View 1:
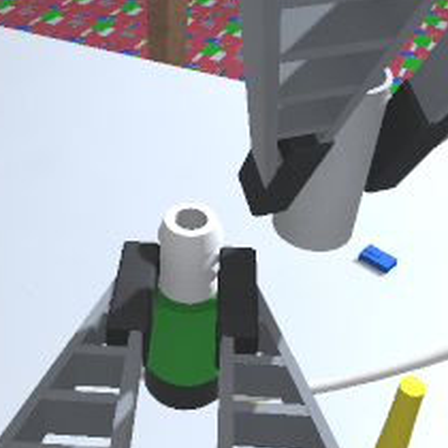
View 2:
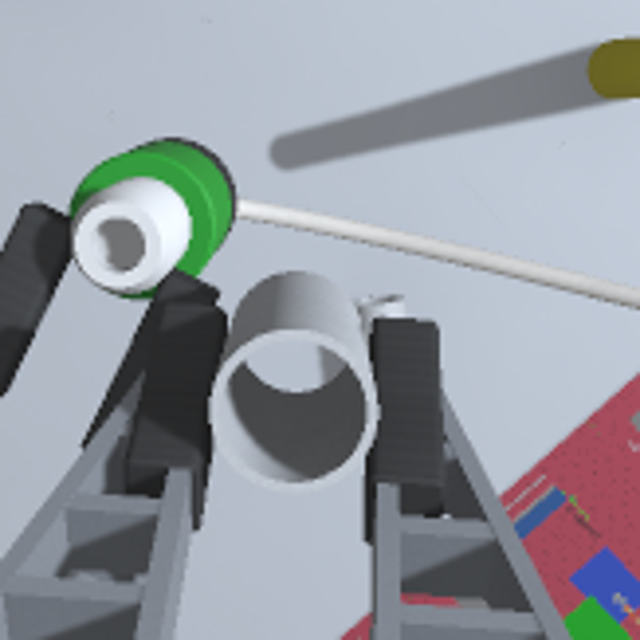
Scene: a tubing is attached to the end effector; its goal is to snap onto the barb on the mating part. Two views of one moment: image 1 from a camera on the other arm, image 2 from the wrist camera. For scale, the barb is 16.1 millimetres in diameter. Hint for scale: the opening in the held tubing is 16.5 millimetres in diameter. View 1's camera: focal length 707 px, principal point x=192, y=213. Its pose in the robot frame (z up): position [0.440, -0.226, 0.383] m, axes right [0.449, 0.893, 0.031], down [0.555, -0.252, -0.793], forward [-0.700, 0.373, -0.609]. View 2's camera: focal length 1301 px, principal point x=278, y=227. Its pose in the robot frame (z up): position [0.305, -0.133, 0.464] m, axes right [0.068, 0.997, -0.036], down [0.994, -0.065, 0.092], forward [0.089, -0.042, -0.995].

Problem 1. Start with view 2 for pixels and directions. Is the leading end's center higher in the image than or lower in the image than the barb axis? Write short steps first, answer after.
Leading end at x=296, y=335, barb at x=117, y=245
Gap along the axis ≈ 0.4 mm
Pushed straight on, it lands at x=296, y=335
Its miss has a component of 88.7 px toward the bottom of the picture
Scale that way ≈ 6.87 px/mm
Offset = 88.7 / 6.87 = 12.9 mm
=> Lower
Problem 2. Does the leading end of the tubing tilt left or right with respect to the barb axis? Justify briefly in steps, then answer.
Leading end at x=296, y=335
30 mm back along its center line: x=294, y=388
If it were straight, that would be at x=286, y=387
The difference has a component of 7.9 px right
At about 8.29 px/mm, that's 7.9 / 8.29 = 1.0 mm
Its rear end leans asin(1.0 / 30) = 2° that way, so its leading end points left
=> Left
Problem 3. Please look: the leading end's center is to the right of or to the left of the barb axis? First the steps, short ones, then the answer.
Leading end at x=296, y=335, barb at x=117, y=245
Gap along the axis ≈ 0.4 mm
Pushed straight on, it lands at x=296, y=335
Its miss has a component of 177.9 px right
Scale that way ≈ 6.93 px/mm
Offset = 177.9 / 6.93 = 25.7 mm
=> Right
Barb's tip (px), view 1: x=190, y=218
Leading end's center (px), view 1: x=311, y=225
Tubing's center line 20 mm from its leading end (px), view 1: x=326, y=155
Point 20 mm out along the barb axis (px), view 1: x=193, y=149
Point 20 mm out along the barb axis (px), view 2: x=90, y=266
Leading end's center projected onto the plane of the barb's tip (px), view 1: x=311, y=227
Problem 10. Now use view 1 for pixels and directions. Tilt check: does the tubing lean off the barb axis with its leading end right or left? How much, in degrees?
Left, 2°
